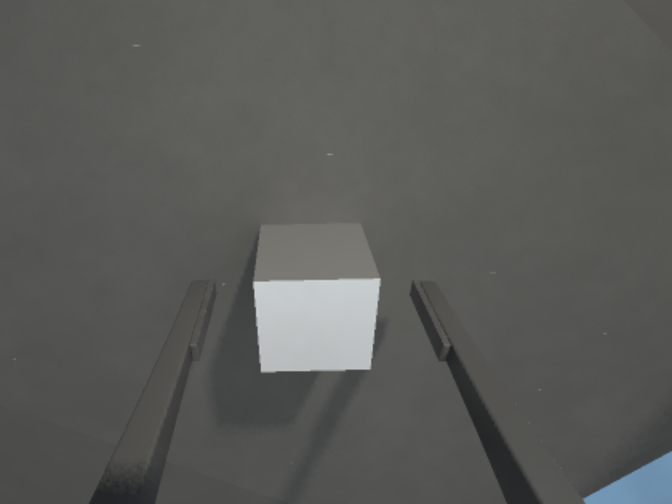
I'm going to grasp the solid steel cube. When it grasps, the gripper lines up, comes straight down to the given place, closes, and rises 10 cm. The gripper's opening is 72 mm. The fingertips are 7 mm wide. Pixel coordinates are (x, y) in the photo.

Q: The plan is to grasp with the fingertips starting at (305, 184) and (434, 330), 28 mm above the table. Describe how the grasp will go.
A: It slips out as the fingers close.
